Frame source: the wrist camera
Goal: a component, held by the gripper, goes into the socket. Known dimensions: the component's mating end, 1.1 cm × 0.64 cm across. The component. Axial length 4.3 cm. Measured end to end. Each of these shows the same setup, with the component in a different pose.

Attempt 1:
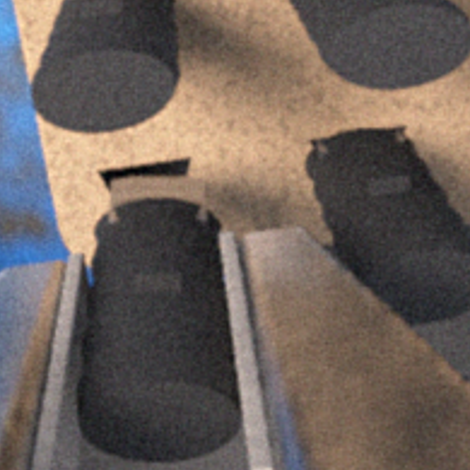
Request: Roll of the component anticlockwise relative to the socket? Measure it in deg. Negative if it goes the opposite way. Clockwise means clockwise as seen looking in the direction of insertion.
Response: -8

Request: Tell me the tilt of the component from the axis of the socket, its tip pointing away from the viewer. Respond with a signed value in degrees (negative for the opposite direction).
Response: -2

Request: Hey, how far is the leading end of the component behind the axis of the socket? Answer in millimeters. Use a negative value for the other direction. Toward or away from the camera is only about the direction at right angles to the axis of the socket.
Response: -2.9
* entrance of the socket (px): (148, 190)
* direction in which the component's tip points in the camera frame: [0.00, -0.29, 0.96]

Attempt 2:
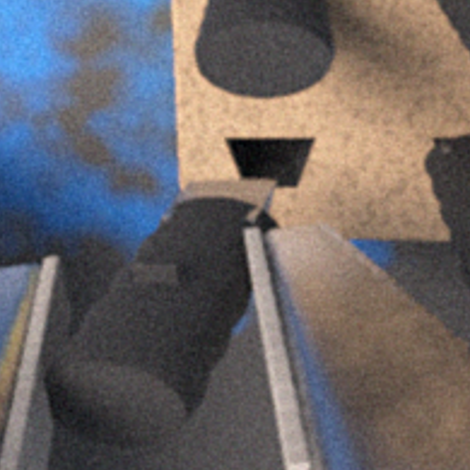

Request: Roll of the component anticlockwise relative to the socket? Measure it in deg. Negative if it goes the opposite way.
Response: 6

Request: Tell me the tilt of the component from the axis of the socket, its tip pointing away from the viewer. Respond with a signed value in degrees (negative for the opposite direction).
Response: -1

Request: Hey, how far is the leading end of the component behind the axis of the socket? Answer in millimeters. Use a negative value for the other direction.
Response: -2.3
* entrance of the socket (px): (270, 163)
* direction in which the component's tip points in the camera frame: [0.34, -0.26, 0.90]
